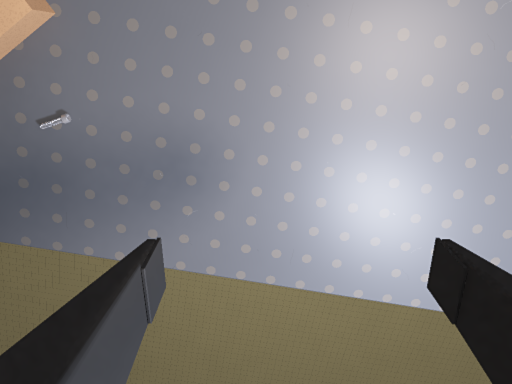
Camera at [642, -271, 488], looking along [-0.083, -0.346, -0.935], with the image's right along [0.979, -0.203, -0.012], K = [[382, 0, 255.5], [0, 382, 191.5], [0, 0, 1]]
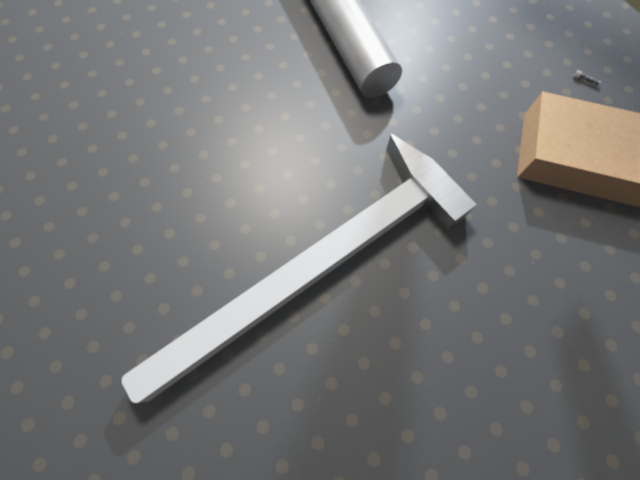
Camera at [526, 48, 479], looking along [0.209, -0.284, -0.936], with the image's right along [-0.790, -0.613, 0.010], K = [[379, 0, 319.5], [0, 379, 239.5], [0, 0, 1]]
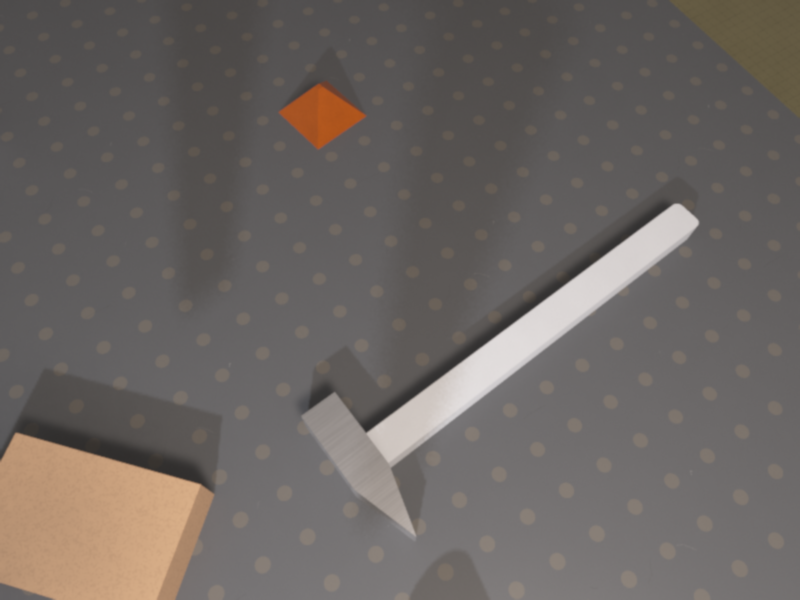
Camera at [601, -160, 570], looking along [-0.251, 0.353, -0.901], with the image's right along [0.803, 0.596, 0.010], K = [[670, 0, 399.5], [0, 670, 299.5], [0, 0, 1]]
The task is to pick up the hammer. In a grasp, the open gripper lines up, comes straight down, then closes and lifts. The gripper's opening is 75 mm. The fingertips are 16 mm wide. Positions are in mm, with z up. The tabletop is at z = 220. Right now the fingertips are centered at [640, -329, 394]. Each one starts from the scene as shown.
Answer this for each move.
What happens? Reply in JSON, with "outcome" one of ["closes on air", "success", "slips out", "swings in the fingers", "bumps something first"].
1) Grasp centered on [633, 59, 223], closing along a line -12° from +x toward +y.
{"outcome": "bumps something first"}
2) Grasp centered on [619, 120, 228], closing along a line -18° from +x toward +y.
{"outcome": "swings in the fingers"}
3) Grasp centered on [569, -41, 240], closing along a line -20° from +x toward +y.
{"outcome": "closes on air"}
